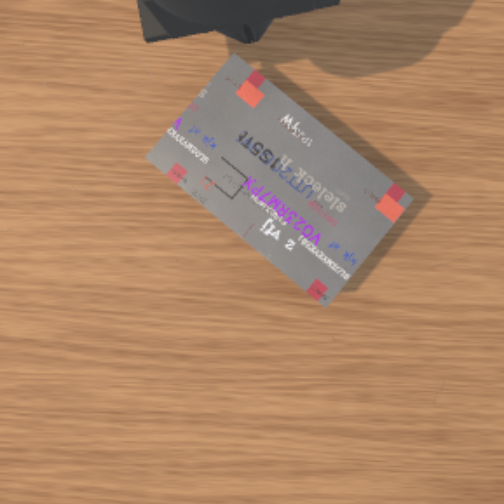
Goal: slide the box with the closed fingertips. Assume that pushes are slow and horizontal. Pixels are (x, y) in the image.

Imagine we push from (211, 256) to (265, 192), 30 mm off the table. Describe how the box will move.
It slides along with almost no turn.
